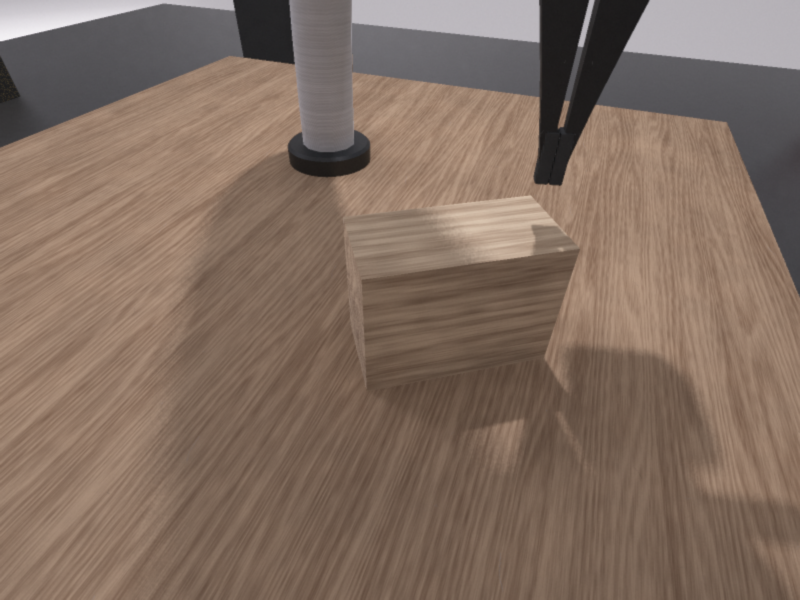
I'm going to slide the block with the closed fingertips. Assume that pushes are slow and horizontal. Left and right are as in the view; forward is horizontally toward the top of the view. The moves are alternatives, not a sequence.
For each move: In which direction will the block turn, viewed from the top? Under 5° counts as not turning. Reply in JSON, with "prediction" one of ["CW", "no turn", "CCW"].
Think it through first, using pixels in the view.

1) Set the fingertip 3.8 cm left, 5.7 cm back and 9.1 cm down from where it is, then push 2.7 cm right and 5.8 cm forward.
Center of mass: [449, 292]
Path: [470, 371] to [500, 304]
Looking along the push, its line passes 2.7 cm right of the center of mass.
Pushing on the right turns it counterclockwise.
Answer: {"prediction": "CCW"}

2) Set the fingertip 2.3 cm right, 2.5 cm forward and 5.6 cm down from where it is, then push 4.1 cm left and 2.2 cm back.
Center of mass: [449, 292]
Path: [554, 241] to [498, 260]
The line of the push goes through the center of mass.
That leaves almost no lever to turn it.
Answer: {"prediction": "no turn"}

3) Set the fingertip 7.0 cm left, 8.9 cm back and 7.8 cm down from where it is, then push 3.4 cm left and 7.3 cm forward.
Center of mass: [449, 292]
Path: [415, 402] to [358, 305]
Looking along the push, its line passes 5.2 cm left of the center of mass.
Pushing on the left turns it clockwise.
Answer: {"prediction": "CW"}

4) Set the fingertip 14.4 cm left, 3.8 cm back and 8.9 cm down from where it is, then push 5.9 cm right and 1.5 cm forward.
Center of mass: [449, 292]
Path: [290, 343] to [389, 327]
The line of the push goes through the center of mass.
That leaves almost no lever to turn it.
Answer: {"prediction": "no turn"}

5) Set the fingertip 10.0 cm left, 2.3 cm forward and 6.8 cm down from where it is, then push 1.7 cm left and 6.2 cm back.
Center of mass: [449, 292]
Path: [367, 255] to [332, 319]
Looking along the push, its line passes 6.0 cm right of the center of mass.
Pushing on the right turns it counterclockwise.
Answer: {"prediction": "CCW"}
